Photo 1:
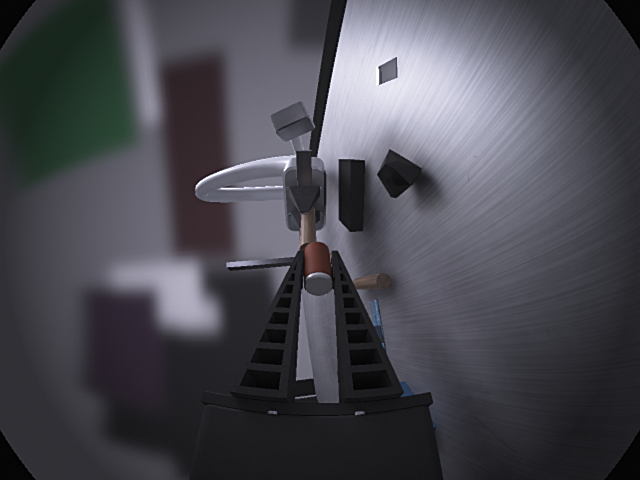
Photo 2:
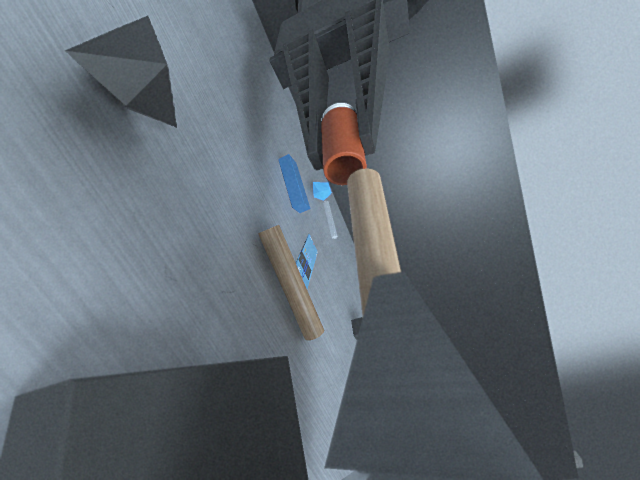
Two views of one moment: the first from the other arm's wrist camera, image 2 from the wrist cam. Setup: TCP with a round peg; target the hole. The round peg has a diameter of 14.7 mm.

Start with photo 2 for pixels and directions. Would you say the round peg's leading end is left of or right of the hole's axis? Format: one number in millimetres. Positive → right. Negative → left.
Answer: 8

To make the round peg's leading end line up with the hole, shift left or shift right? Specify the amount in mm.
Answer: 8 mm left

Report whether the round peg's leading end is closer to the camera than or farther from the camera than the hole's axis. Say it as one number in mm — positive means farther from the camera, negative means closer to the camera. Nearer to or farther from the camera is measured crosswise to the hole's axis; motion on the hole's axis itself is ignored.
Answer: 2

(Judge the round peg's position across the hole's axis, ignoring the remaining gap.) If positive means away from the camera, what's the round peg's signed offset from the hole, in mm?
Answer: +2 mm

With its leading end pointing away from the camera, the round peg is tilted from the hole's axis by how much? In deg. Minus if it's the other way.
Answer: 0

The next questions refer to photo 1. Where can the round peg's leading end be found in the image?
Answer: (308, 250)

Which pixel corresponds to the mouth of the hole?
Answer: (316, 251)

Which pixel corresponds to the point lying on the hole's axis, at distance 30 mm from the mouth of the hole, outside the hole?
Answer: (315, 232)

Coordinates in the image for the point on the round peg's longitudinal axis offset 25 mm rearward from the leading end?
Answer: (308, 234)

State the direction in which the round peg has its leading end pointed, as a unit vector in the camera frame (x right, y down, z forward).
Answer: [0.04, 0.54, -0.84]

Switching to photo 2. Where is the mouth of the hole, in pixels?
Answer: (344, 170)

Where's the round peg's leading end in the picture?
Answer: (363, 181)

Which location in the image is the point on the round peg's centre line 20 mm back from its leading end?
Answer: (369, 216)

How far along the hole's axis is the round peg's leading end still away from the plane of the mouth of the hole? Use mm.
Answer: 7 mm

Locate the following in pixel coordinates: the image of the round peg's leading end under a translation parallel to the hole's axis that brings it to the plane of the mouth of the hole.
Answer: (361, 170)

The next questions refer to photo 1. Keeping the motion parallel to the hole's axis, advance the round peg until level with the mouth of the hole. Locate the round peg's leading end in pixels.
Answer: (308, 255)

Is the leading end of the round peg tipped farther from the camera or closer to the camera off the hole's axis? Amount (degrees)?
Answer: 0 degrees
